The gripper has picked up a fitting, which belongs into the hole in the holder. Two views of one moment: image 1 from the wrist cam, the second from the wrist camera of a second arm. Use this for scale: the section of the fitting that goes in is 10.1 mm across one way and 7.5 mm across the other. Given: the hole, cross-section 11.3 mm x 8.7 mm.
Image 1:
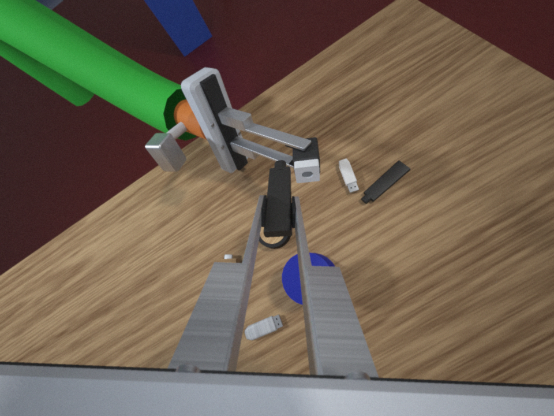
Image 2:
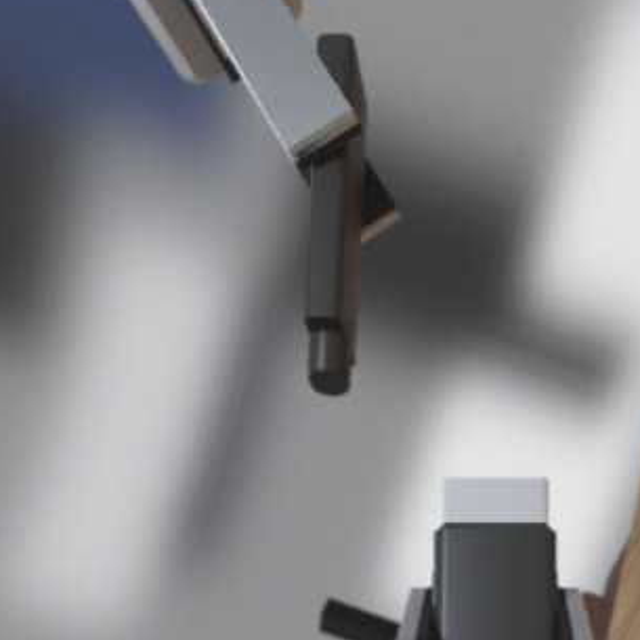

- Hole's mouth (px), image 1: (307, 174)
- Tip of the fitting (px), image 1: (280, 163)
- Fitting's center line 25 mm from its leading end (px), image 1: (279, 184)
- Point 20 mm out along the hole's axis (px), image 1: (308, 189)
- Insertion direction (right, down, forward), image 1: [0.03, -0.80, 0.60]
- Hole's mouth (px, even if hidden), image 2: (495, 499)
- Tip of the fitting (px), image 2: (328, 383)
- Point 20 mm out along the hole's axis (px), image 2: (495, 411)
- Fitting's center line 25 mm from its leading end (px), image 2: (334, 267)
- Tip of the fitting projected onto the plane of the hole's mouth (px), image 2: (325, 456)
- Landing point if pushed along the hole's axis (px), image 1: (280, 152)
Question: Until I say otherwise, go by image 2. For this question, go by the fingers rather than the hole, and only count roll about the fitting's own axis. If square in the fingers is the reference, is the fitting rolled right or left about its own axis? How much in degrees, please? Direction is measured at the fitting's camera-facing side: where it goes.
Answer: 10° right
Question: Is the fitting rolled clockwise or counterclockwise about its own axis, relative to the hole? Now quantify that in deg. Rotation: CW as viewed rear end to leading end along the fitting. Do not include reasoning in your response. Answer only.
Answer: 1° clockwise
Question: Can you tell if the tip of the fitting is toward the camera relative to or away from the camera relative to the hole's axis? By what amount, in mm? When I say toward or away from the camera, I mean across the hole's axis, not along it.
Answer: 18.0 mm toward
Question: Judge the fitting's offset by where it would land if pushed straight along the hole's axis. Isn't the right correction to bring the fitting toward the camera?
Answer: No
